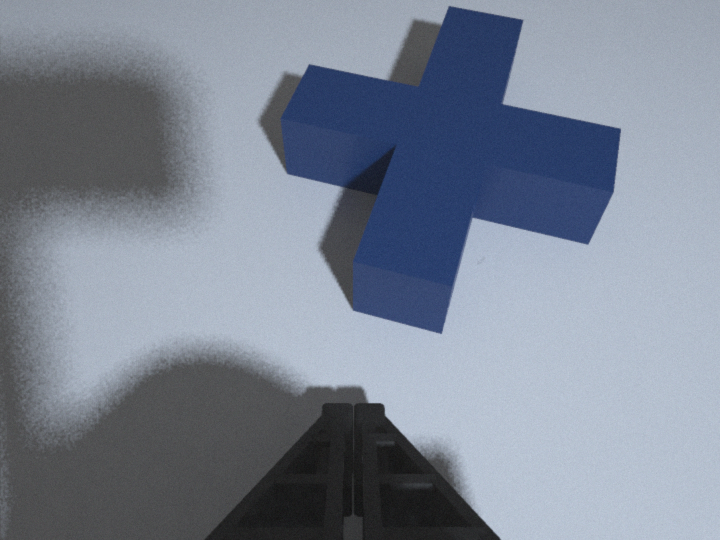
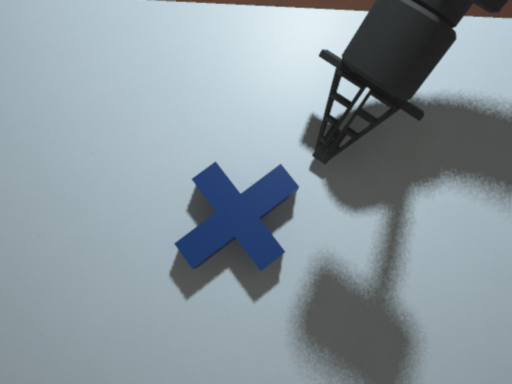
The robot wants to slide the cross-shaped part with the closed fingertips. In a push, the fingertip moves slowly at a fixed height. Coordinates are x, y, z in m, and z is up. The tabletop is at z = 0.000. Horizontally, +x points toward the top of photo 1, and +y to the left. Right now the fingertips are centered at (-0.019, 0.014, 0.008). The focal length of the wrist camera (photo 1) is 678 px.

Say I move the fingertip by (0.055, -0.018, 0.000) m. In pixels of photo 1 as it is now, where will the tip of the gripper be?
(421, 226)

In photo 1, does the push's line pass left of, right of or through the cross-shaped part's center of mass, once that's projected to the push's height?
Through it

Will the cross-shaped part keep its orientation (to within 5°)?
Yes

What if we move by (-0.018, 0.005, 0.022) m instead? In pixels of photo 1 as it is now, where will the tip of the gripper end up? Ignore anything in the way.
(326, 461)

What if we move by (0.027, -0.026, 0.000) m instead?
(456, 313)

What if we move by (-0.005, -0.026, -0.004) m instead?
(465, 445)
